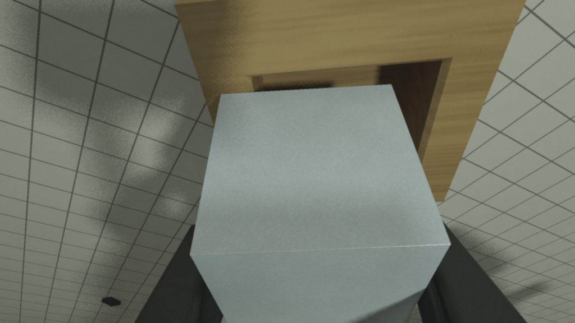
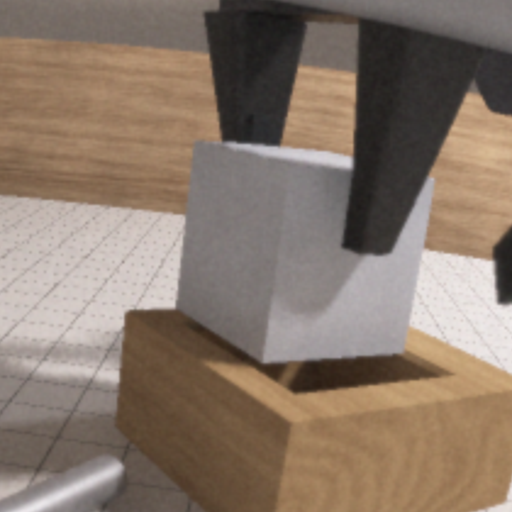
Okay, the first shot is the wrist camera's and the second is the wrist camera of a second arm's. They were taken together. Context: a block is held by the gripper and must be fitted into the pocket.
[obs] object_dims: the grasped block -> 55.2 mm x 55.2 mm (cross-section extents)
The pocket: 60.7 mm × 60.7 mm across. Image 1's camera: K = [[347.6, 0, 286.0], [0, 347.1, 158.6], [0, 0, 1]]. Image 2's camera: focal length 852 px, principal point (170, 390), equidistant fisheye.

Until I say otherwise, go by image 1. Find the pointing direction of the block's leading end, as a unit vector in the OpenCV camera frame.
[-0.01, -0.73, 0.68]

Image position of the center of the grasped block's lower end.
(306, 148)

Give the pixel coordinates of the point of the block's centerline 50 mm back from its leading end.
(316, 273)

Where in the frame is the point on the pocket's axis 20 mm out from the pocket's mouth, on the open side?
(350, 181)

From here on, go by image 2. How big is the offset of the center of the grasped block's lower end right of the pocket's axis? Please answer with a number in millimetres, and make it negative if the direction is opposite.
-10.1

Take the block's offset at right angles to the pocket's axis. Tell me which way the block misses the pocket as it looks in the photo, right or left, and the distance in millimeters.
Left, 10.1 millimeters

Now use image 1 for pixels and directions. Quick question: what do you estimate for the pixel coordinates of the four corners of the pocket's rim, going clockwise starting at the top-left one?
(250, 80), (444, 63), (411, 184), (273, 194)

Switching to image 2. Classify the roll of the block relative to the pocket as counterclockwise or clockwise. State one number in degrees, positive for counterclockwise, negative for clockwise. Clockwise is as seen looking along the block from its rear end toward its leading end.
-2

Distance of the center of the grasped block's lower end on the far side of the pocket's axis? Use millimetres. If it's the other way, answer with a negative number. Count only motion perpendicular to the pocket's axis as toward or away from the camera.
9.8

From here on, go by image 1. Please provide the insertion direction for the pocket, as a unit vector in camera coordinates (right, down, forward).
[-0.02, -0.73, 0.68]

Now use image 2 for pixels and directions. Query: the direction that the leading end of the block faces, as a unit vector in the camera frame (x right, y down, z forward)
[-0.11, 0.93, 0.36]

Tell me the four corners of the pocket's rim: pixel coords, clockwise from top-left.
(186, 322), (330, 314), (447, 373), (296, 391)

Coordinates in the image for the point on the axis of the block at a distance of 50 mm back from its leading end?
(309, 179)

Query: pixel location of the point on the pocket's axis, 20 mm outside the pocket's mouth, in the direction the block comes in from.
(325, 286)

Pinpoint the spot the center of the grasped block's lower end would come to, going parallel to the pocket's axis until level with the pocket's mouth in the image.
(286, 333)

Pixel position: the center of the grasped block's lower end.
(287, 329)

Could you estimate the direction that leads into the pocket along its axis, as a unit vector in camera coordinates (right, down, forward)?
[-0.10, 0.93, 0.36]

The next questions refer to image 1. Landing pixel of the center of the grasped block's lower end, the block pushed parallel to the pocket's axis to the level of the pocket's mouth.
(306, 146)

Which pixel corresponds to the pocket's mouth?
(343, 140)

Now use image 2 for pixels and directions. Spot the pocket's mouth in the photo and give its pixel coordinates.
(315, 347)

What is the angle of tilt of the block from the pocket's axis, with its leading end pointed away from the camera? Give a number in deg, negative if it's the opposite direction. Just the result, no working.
0

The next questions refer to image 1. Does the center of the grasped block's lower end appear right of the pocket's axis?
No
